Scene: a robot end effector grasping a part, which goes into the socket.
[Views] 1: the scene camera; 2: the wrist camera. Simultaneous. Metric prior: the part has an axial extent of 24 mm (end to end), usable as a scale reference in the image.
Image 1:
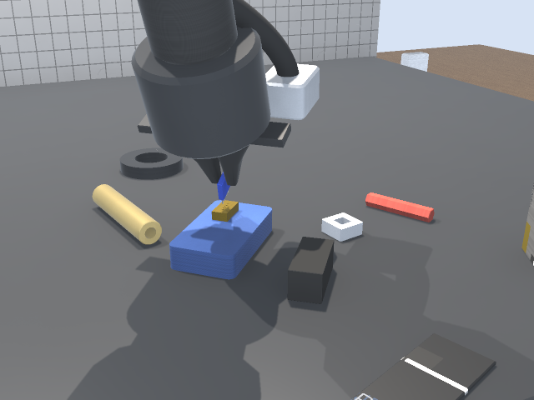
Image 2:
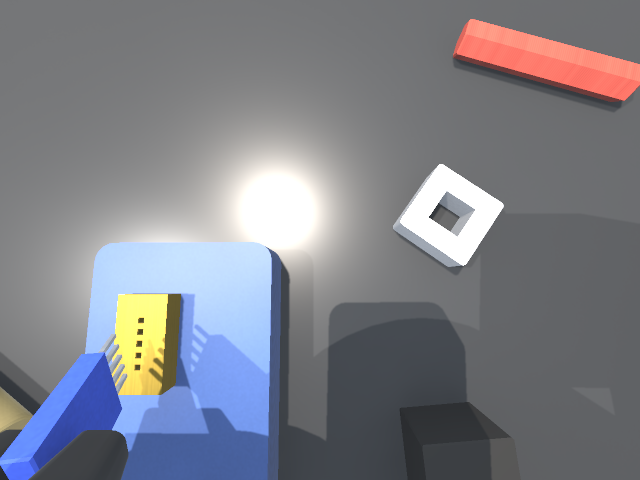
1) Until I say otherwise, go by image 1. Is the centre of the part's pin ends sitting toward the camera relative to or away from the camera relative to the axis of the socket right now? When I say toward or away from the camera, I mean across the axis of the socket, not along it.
toward
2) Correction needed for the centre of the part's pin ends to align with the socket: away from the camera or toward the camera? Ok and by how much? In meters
away, 0.0011 m
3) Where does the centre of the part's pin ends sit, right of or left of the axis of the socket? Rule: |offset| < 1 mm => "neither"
neither
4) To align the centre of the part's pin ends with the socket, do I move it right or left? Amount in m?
left, 0.0002 m
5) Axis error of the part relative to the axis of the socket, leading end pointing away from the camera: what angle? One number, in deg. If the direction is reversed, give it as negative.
32
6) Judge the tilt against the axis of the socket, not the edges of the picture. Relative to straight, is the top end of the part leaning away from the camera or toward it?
It leans 32 degrees toward the camera.
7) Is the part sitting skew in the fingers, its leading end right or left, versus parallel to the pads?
left
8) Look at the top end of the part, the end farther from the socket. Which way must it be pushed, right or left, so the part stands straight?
Right
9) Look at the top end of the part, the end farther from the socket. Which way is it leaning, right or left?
Left
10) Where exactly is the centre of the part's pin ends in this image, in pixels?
[225, 197]
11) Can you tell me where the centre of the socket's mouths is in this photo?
[225, 206]
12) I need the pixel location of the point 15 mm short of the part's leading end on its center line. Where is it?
[224, 184]
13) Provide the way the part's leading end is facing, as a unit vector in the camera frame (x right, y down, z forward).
[0.00, 0.57, 0.82]
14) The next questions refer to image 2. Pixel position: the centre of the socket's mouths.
[139, 343]
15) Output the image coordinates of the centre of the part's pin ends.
[119, 355]
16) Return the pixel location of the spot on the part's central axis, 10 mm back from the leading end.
[92, 399]
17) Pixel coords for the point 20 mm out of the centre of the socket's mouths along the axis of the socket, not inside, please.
[60, 370]
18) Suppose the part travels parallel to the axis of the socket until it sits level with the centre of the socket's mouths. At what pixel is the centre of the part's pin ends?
[141, 347]
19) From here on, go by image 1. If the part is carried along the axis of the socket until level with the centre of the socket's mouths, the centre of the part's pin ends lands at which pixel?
[225, 207]
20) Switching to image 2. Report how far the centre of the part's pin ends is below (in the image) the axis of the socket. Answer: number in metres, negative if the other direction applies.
0.0011
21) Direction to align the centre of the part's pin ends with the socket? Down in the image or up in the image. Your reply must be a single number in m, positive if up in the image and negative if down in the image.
0.0011
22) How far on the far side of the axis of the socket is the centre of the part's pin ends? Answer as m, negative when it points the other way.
-0.0003
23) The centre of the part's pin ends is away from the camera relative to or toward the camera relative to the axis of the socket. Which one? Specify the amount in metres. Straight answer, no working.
toward, 0.0003 m
